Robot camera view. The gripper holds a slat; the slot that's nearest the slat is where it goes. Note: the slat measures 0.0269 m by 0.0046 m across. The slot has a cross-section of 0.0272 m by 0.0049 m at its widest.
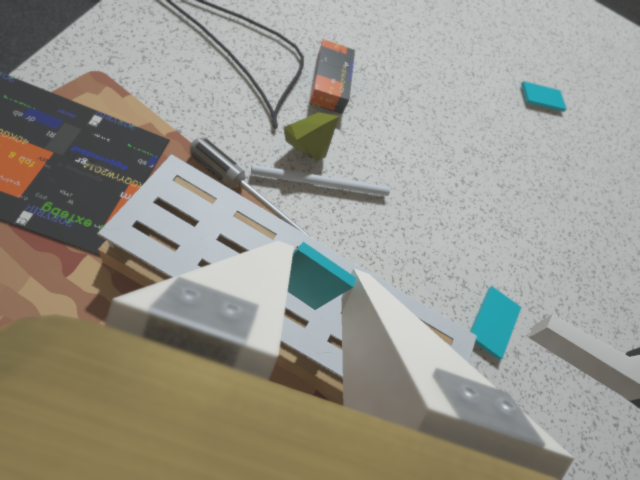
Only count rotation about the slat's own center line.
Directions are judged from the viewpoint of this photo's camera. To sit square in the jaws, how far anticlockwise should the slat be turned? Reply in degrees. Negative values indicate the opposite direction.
+12.4
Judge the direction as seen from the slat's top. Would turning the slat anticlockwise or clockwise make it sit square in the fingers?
anticlockwise
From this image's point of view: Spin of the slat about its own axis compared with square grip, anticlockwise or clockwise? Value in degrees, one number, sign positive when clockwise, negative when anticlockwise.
+12.4
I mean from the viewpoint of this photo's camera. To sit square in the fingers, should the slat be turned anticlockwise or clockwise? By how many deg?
anticlockwise, 12.4°
